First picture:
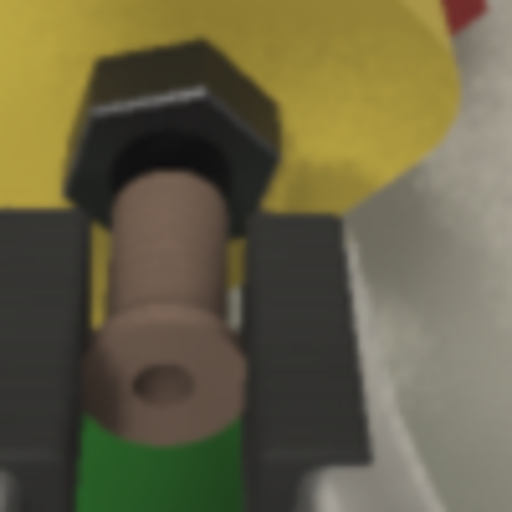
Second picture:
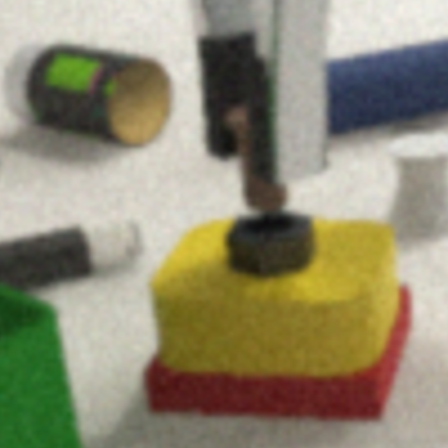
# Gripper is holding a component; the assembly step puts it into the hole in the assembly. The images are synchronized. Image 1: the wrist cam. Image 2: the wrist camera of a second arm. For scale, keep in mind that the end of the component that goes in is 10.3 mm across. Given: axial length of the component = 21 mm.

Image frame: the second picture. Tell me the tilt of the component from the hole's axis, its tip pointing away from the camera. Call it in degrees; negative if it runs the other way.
0

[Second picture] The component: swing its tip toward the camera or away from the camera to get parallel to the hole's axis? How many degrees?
0°

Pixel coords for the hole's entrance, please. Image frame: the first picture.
[171, 179]

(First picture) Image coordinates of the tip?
[170, 215]

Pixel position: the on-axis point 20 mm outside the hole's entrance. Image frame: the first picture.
[166, 326]

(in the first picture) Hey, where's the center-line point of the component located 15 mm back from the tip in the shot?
[165, 330]

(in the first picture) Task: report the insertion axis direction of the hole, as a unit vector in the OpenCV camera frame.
[-0.09, -0.55, 0.83]

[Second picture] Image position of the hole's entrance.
[268, 224]

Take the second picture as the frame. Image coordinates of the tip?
[266, 202]

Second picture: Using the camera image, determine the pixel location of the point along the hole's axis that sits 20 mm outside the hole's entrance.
[260, 141]

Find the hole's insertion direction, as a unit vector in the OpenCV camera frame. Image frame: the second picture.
[0.04, 0.93, 0.35]

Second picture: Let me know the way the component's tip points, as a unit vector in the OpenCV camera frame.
[0.04, 0.93, 0.35]

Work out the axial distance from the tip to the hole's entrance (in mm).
5

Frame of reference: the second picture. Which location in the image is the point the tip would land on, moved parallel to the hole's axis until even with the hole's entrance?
[268, 224]

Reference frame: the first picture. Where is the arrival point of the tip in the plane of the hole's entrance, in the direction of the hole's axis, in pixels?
[171, 179]

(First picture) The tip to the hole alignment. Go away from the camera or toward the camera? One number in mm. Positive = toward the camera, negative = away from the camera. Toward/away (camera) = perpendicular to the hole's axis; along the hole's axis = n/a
0

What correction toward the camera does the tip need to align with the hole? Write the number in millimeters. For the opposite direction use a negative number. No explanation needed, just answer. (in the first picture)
0
